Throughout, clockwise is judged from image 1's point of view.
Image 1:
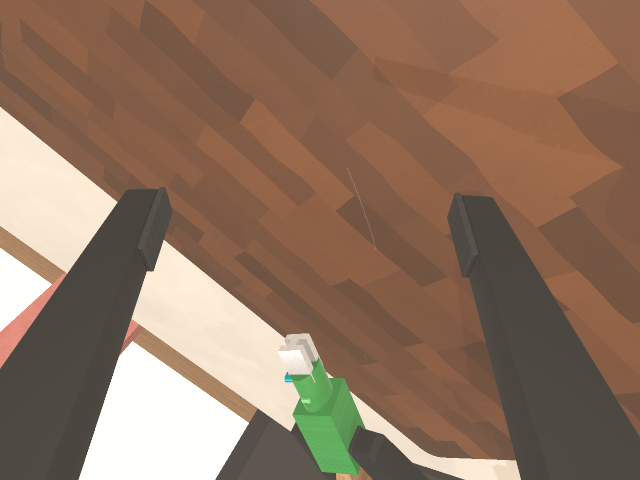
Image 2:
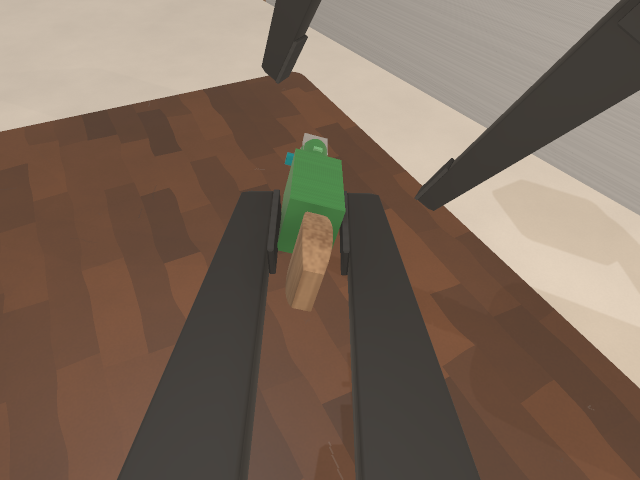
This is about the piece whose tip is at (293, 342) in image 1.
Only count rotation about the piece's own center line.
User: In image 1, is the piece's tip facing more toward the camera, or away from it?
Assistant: Toward

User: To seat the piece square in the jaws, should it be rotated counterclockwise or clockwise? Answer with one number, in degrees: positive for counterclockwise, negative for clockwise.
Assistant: -14
